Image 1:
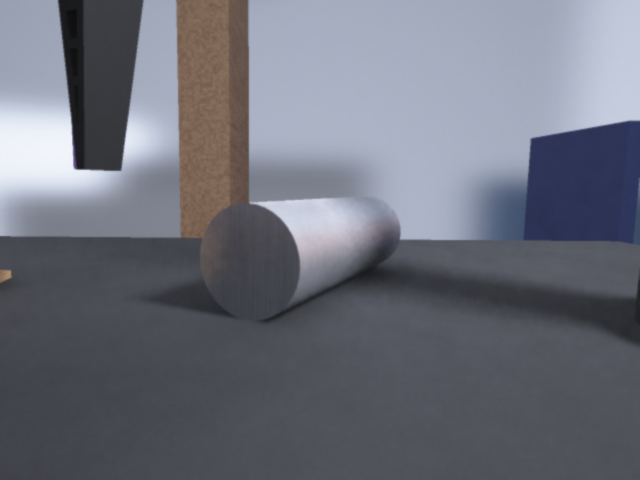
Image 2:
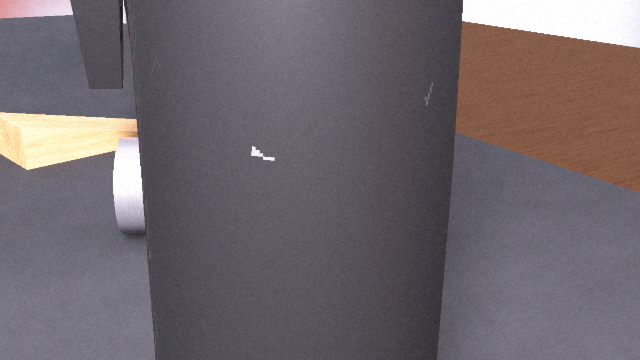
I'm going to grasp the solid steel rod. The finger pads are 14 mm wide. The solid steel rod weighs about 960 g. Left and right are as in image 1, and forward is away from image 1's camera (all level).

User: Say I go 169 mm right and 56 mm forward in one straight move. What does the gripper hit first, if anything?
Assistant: Nothing
